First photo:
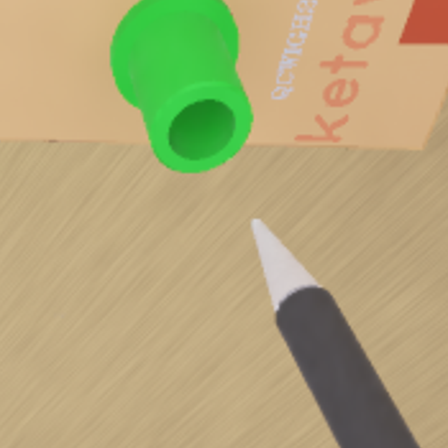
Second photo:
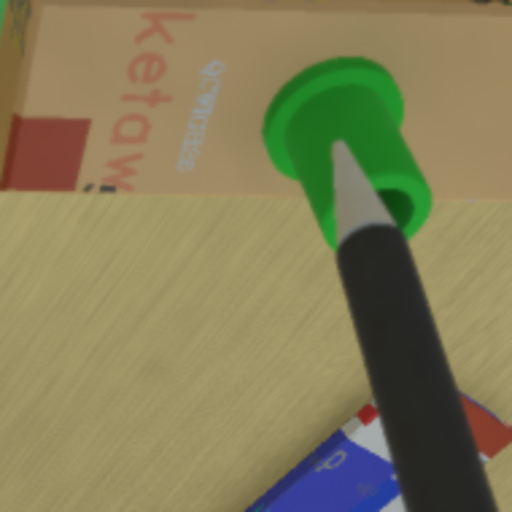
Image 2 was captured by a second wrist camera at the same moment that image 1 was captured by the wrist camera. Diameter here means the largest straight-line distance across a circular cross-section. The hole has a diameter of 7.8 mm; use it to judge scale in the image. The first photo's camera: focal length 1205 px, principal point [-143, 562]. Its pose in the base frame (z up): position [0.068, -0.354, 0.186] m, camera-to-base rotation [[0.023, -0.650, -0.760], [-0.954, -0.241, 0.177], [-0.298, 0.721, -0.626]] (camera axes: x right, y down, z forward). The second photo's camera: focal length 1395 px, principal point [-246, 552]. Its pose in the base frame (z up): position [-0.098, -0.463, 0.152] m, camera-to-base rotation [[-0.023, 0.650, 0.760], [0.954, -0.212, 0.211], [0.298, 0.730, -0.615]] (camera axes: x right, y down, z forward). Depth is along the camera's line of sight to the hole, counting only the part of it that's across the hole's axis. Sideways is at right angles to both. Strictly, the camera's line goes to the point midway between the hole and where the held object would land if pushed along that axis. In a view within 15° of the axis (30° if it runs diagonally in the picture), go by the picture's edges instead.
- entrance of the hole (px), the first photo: [201, 130]
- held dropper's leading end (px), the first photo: [255, 222]
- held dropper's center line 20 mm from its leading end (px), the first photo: [310, 322]
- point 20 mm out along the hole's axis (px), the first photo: [236, 228]
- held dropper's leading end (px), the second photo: [338, 145]
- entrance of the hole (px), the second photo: [377, 217]
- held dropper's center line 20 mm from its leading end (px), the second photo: [375, 265]
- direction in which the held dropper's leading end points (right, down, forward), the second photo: [0.09, -0.76, 0.64]
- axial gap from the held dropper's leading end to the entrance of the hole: 2.5 mm
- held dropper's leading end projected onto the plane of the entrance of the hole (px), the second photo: [332, 132]
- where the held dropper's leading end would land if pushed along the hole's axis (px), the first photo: [251, 211]
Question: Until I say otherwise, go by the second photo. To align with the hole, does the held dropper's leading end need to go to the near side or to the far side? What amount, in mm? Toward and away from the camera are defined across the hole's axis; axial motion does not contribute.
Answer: 13.9 mm to the far side
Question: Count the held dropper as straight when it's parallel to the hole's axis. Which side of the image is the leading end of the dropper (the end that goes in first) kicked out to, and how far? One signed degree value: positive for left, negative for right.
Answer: -5°
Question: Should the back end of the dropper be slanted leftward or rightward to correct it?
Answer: It should be slanted rightward.
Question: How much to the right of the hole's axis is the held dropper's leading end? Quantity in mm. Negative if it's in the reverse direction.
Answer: -0.4
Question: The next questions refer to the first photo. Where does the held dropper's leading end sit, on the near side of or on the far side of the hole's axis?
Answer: far side
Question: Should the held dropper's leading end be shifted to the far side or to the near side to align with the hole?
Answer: near side
